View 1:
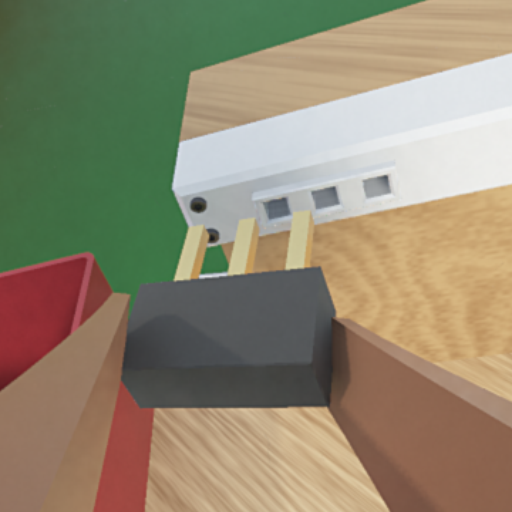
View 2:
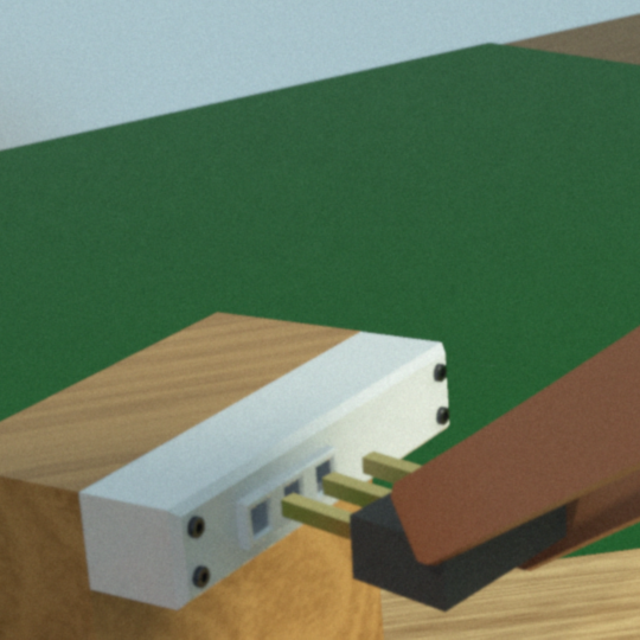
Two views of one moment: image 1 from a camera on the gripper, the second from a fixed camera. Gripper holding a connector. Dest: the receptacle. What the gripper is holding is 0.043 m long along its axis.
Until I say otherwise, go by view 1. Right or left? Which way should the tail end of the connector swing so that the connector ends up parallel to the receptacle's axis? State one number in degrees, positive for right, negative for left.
7
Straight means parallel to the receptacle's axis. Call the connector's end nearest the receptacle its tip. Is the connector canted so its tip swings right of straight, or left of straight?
Right
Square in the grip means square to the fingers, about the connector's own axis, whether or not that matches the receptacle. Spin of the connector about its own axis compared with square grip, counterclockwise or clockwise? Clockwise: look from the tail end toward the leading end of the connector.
Counterclockwise
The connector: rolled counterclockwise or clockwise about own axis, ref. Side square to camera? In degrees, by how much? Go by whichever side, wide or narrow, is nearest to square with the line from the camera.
Counterclockwise, 25°
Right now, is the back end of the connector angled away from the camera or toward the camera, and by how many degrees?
Away from the camera, 4 degrees
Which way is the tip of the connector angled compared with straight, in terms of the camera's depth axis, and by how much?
Toward the camera, 4°
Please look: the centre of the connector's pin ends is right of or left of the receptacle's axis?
Left
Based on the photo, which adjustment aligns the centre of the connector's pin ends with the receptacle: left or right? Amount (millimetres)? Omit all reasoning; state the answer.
Right, 17.5 mm
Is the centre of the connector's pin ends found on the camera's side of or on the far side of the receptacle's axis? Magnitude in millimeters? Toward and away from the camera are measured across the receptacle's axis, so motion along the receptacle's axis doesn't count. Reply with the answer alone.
Camera's side, 9.2 mm
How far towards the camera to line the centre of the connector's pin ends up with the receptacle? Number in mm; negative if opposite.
-9.2
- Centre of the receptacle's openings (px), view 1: [325, 199]
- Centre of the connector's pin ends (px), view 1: [249, 224]
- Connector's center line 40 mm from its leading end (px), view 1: [219, 373]
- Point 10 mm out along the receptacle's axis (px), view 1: [328, 225]
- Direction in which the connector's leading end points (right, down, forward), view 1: [0.26, -0.70, 0.67]
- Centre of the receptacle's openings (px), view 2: [294, 497]
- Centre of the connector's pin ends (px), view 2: [328, 483]
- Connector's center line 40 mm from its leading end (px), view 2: [494, 536]
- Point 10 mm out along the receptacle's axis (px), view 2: [334, 505]
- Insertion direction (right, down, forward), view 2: [-0.81, -0.10, 0.58]
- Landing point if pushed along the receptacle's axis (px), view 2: [247, 468]
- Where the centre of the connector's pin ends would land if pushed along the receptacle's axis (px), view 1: [250, 174]
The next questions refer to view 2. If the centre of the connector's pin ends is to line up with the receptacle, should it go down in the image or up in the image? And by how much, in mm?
Down, 4.1 mm
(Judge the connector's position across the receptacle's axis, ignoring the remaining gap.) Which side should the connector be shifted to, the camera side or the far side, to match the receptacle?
The far side, 19.3 mm.
